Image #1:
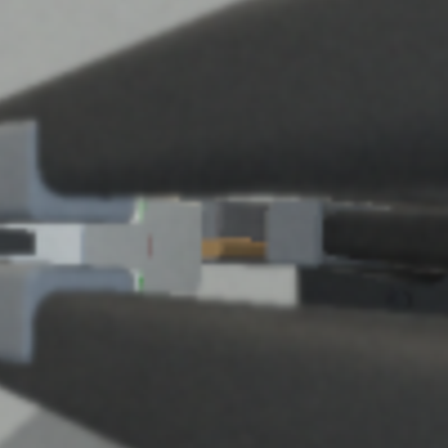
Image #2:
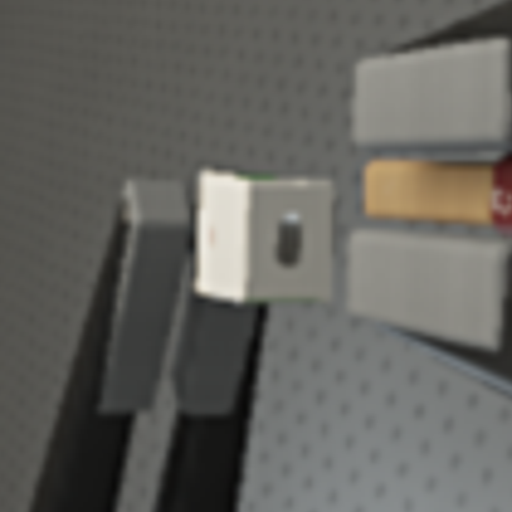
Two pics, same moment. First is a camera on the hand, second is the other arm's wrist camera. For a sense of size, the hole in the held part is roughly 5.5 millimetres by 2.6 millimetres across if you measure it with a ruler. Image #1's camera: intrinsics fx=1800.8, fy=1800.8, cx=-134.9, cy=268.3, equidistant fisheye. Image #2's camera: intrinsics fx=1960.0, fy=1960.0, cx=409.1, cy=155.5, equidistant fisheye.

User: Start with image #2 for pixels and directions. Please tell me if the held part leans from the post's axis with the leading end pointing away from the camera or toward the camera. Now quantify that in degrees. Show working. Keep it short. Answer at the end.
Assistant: Leading end at (289, 242)
30 mm back along its center line: (218, 232)
If it were straight, that would be at (218, 232)
The difference has a component of 0.3 px toward the camera
At about 8.26 px/mm, that's 0.3 / 8.26 = 0.0 mm
Its rear end leans asin(0.0 / 30) = 0° that way
=> 0 deg
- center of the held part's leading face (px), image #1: (149, 246)
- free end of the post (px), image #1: (202, 248)
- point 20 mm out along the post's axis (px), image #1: (132, 245)
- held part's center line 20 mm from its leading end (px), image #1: (62, 243)
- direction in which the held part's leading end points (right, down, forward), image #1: [0.56, 0.00, 0.83]
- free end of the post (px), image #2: (377, 190)
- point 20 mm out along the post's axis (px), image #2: (312, 187)
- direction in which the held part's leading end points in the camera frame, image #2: [0.33, 0.00, -0.94]
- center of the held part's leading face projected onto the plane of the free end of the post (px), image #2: (374, 253)
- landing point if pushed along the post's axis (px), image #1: (245, 249)
